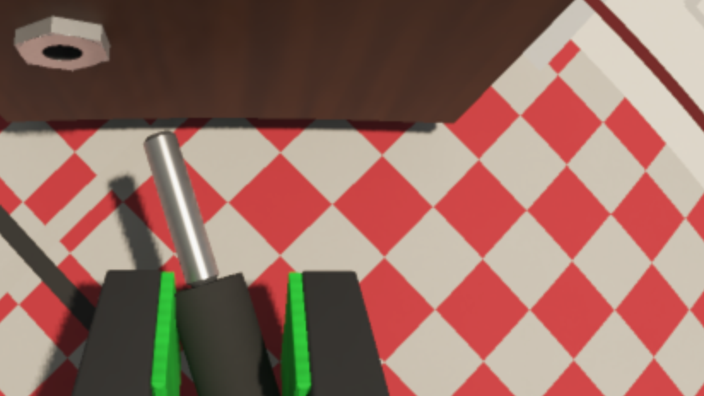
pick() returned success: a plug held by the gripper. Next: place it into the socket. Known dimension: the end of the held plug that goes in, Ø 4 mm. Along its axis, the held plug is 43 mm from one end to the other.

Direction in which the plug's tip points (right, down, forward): [-0.30, -0.95, -0.03]
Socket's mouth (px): (62, 52)
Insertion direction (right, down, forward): [0.01, -1.00, 0.09]
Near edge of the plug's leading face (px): (159, 132)
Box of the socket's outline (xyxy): [41, 44, 83, 60]
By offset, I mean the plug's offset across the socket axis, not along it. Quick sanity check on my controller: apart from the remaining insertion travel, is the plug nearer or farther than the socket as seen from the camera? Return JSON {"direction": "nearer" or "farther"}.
{"direction": "farther"}
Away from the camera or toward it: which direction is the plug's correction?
Toward the camera.
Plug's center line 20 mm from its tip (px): (209, 300)
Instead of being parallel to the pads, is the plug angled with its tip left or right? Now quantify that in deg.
17.5° left
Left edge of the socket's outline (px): (41, 52)
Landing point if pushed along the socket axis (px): (159, 80)
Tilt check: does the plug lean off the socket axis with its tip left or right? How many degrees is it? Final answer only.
18.5° left
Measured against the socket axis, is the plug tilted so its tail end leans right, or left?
Right
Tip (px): (158, 134)
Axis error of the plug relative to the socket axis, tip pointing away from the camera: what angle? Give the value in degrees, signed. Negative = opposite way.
-3.8
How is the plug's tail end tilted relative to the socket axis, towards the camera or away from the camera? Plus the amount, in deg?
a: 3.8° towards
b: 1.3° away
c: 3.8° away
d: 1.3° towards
c
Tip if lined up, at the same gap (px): (58, 111)
